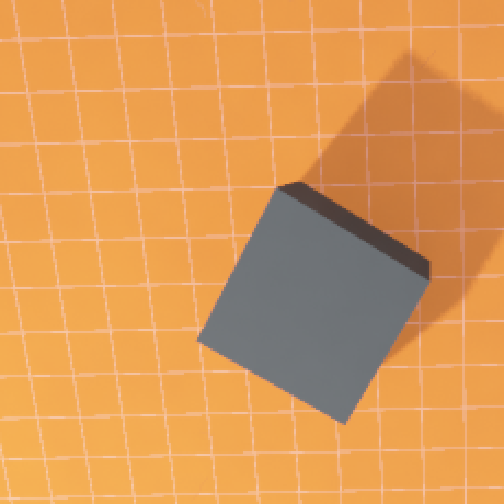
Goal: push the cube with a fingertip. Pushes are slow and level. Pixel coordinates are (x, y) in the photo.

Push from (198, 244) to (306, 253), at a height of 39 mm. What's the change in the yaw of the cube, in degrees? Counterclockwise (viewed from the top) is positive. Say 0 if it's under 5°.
-16
